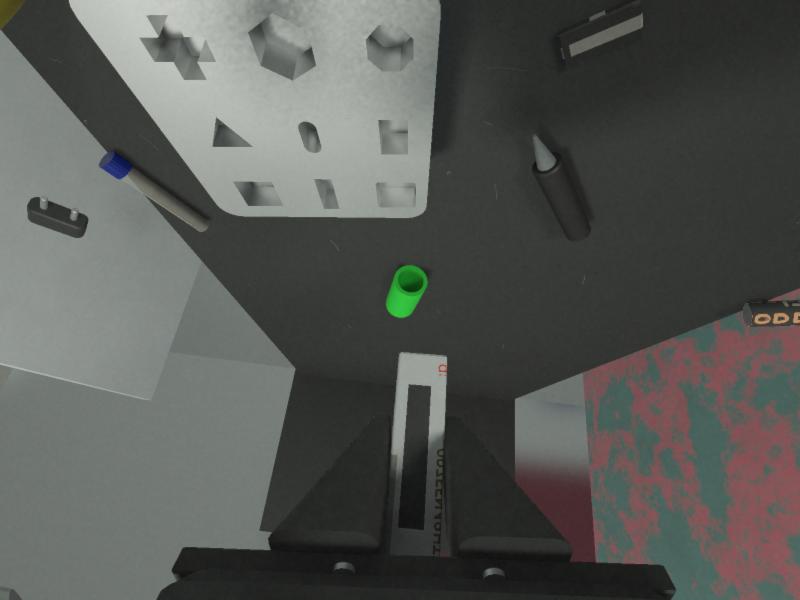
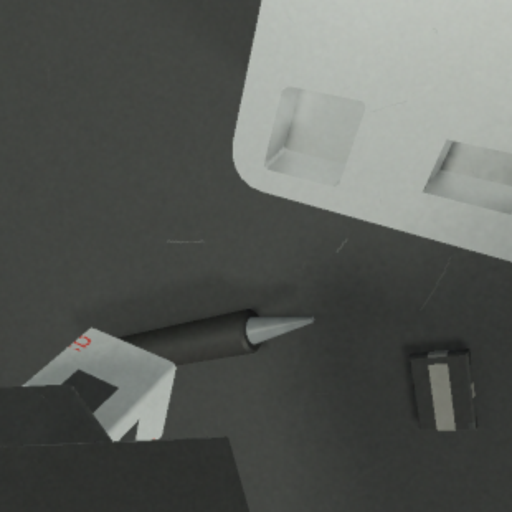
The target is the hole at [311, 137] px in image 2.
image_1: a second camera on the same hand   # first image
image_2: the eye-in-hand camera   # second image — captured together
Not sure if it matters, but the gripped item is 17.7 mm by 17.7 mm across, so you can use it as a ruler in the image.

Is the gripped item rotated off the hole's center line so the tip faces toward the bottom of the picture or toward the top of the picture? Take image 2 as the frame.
Down

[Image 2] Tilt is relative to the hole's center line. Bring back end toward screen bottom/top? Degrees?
Toward screen bottom, 3°
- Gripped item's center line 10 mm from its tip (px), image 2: x=97, y=411
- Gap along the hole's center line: 7.97 cm
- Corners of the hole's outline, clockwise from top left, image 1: x=375, y=182, x=416, y=182, x=415, y=207, x=378, y=207

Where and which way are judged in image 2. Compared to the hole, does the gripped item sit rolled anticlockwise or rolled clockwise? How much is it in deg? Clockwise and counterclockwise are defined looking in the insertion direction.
0°
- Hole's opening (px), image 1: x=396, y=195
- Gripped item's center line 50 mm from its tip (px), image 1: x=413, y=504
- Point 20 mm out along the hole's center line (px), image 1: x=395, y=231
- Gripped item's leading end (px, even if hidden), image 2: x=128, y=381

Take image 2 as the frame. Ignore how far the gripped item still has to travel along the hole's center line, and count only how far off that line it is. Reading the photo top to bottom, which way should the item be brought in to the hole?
Toward the top

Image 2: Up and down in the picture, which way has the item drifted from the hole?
Down
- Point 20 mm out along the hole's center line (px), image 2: x=272, y=174
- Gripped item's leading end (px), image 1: x=422, y=359
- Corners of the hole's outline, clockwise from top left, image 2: x=283, y=85, x=367, y=102, x=337, y=188, x=262, y=168
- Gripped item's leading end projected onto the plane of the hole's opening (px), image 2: x=306, y=194
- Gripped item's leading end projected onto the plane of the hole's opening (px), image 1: x=422, y=192

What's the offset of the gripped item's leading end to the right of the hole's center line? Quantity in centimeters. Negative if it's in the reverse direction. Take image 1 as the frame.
1.26
